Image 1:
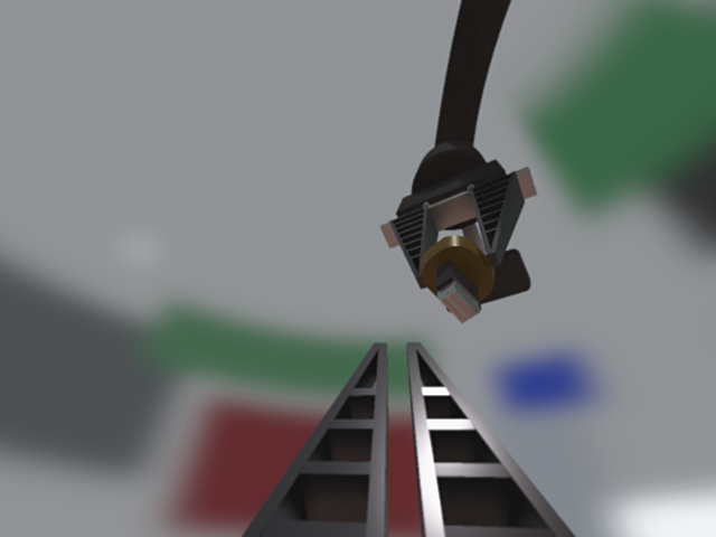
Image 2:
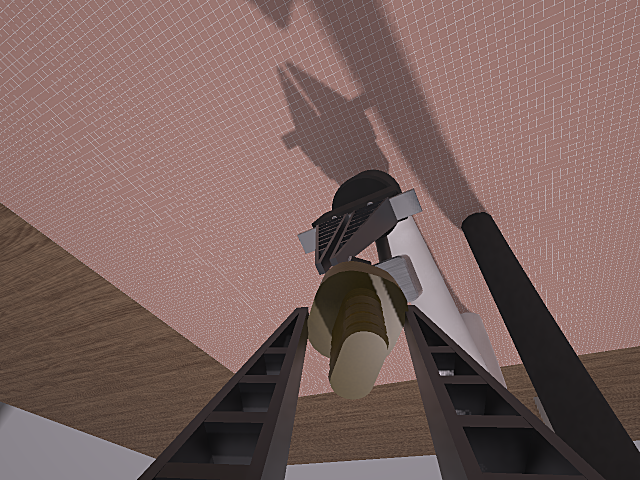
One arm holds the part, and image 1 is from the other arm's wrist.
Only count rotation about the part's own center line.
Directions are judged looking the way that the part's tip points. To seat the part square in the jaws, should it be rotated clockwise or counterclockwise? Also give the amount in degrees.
20° counterclockwise
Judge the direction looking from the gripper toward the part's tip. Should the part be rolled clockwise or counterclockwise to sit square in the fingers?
Counterclockwise
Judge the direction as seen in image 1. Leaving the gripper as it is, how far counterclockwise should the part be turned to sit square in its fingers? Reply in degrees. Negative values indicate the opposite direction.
-20
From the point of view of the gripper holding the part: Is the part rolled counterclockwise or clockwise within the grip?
Clockwise
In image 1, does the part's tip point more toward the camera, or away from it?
Toward
